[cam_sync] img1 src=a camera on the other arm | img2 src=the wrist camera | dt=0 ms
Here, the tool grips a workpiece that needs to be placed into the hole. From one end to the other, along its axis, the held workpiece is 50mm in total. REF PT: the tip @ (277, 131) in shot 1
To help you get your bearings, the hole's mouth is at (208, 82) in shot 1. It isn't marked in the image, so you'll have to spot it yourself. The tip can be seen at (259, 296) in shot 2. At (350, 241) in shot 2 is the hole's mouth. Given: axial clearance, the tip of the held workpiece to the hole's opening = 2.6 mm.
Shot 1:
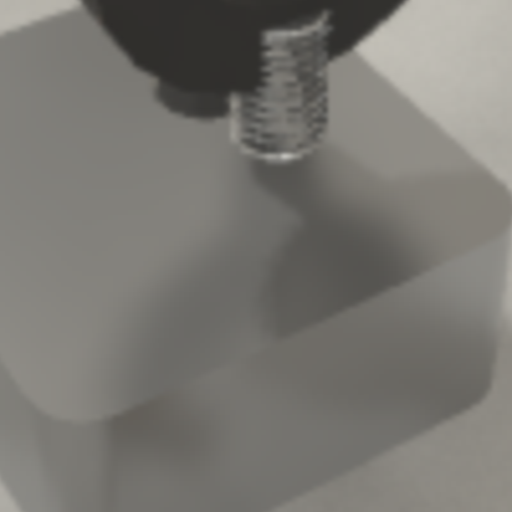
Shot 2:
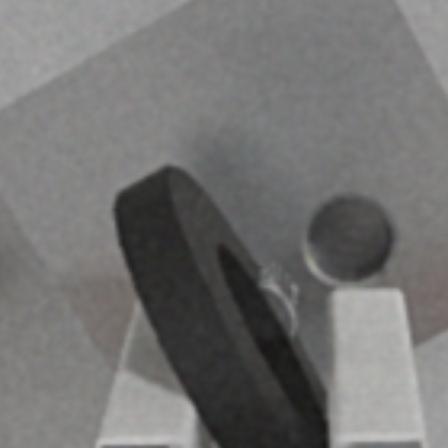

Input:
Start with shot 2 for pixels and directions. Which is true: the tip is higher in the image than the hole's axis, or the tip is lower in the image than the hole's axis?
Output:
Lower

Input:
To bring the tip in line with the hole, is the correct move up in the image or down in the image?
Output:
Up
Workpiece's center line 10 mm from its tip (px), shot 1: (278, 52)
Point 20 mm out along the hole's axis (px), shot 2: (356, 268)
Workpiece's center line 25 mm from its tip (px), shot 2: (249, 342)
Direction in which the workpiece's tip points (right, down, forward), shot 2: [-0.03, -0.18, 0.98]
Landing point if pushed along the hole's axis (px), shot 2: (259, 292)
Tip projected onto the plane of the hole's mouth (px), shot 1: (277, 151)

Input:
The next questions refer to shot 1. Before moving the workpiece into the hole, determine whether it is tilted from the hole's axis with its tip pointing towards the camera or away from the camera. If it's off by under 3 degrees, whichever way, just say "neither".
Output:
neither

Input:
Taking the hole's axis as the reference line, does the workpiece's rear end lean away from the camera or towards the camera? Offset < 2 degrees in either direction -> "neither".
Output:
neither
